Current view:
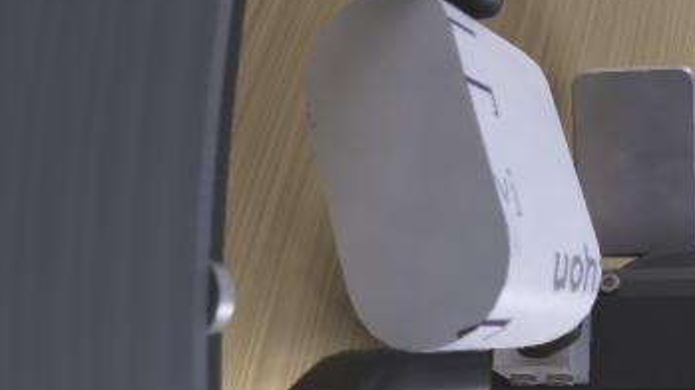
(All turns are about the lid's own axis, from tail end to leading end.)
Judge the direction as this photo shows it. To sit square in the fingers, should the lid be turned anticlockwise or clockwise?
Clockwise

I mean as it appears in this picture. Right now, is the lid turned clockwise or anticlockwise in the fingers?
Anticlockwise
